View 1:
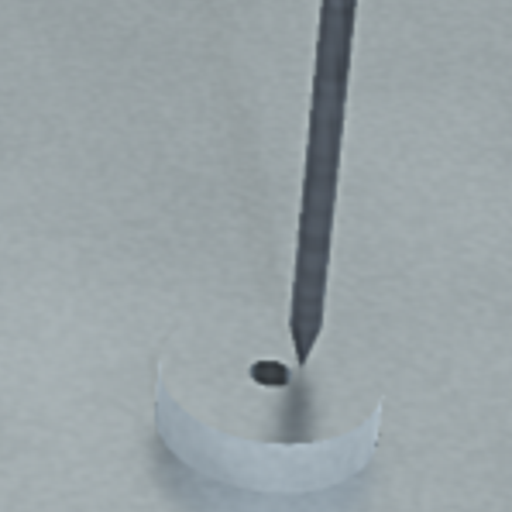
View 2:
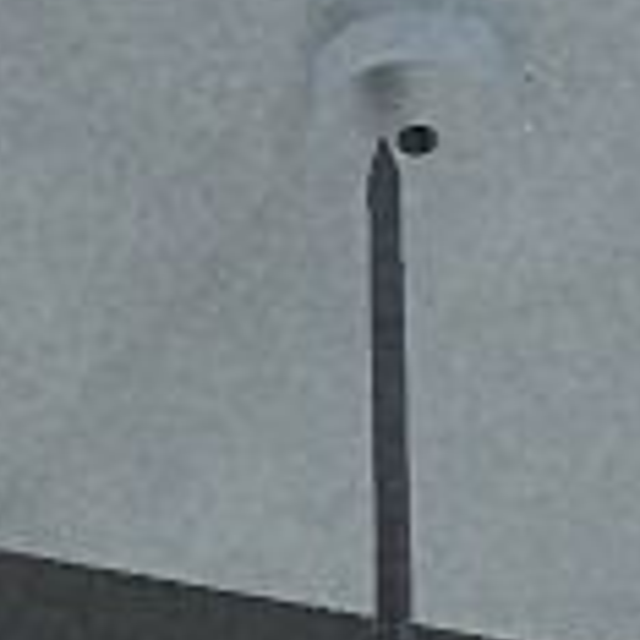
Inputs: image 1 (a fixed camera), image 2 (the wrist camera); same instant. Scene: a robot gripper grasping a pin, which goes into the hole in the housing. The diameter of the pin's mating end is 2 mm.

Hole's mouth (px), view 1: x=270, y=373
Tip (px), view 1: x=301, y=364
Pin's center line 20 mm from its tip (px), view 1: x=330, y=84
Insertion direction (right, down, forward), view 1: [0.03, 0.87, 0.48]
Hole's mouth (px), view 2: x=417, y=140
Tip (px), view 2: x=383, y=137
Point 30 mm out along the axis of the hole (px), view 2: x=431, y=581
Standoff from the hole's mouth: 0.2 mm
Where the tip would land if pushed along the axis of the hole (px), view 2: x=383, y=135
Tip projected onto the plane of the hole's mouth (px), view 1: x=301, y=366
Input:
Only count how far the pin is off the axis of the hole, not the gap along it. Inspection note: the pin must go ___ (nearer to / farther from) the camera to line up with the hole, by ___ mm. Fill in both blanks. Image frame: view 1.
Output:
Nearer to, 1.1 mm
